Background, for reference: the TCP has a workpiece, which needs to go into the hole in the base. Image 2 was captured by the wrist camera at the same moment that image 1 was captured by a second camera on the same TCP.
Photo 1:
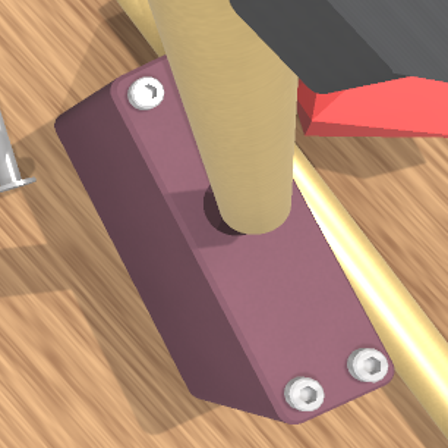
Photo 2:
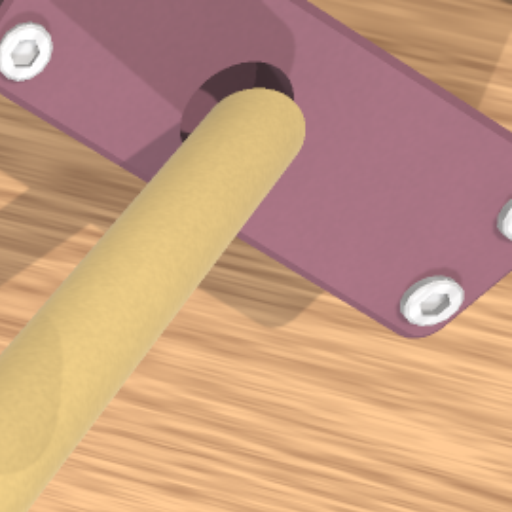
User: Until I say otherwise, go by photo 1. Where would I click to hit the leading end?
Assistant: (254,205)

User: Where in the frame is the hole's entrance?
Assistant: (235,204)

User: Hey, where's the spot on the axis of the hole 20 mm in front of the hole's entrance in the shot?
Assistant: (304,191)

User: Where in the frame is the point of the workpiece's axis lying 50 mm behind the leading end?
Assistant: (243,131)

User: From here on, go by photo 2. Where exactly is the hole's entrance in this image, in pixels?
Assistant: (235,115)

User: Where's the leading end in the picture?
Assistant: (251,135)

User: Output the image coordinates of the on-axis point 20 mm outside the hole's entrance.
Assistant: (284,163)

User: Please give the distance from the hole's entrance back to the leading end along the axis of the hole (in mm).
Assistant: 6.2 mm

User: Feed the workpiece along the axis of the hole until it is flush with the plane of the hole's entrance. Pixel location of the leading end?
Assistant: (237,121)

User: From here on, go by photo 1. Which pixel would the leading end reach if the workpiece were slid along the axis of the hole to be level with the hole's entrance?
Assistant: (235,208)

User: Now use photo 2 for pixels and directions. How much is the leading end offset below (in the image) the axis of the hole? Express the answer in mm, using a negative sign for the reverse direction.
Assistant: 0.7

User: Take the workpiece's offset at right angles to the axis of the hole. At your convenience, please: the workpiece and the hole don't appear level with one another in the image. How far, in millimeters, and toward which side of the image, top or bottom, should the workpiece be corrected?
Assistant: Toward the top, 0.7 mm

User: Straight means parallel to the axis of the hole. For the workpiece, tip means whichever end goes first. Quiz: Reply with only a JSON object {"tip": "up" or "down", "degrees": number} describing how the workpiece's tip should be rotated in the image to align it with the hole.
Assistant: {"tip": "down", "degrees": 14.4}

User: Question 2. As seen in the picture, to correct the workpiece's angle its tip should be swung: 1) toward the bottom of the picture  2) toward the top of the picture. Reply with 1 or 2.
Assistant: 1

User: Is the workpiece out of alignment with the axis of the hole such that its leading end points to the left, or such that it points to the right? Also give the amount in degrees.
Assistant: Right, 28.2°

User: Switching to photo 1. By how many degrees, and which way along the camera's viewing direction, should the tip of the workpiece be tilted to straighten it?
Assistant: 30.3° toward the camera

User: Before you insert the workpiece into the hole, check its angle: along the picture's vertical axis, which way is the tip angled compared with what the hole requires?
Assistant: Down

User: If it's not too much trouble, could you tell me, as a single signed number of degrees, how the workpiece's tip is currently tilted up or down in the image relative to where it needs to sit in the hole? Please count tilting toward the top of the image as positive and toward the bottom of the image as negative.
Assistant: -11.7°
